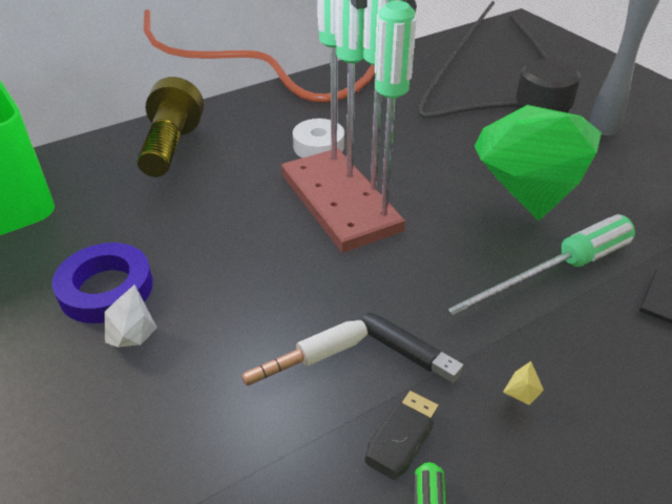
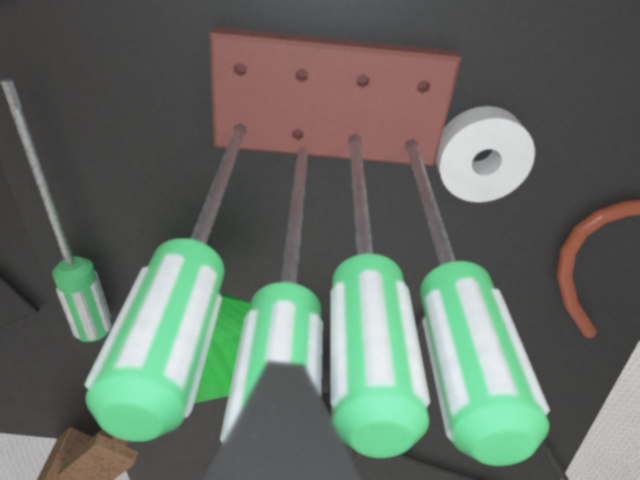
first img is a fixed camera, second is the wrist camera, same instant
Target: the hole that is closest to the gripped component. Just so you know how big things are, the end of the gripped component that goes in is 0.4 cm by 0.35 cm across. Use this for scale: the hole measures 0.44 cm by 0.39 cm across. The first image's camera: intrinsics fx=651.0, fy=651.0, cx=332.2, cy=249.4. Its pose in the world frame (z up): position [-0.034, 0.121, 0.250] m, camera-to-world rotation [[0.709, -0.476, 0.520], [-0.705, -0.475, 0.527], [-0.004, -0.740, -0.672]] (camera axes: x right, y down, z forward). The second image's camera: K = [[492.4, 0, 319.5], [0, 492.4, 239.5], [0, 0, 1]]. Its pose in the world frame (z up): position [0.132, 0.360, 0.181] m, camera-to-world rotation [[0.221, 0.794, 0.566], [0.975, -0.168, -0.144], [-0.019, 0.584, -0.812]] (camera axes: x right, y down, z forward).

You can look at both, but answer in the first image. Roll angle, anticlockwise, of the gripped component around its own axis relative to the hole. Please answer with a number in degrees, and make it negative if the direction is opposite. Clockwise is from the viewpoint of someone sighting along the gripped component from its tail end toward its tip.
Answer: -6

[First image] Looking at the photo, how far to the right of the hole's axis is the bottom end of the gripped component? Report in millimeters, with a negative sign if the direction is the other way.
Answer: 4.3

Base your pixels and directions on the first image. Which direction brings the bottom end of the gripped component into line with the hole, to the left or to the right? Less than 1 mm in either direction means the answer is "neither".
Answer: left

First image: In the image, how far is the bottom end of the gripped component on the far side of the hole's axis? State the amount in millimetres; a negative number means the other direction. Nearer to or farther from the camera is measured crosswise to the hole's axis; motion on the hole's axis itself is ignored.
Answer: 5.4
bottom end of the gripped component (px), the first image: [373, 188]
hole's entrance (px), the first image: [366, 193]
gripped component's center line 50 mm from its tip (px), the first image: [377, 116]
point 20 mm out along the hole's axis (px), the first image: [367, 166]
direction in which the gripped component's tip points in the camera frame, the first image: [0.00, 0.74, 0.67]
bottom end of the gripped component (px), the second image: [302, 151]
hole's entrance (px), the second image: [297, 135]
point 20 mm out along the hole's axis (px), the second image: [294, 159]
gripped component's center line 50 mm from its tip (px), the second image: [294, 225]
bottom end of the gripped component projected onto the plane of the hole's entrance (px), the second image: [302, 151]
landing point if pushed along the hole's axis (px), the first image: [373, 188]

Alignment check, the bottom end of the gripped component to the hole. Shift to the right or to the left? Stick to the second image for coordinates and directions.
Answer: left

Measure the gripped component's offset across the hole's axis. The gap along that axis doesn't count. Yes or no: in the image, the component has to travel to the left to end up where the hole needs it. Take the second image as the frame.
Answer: Yes
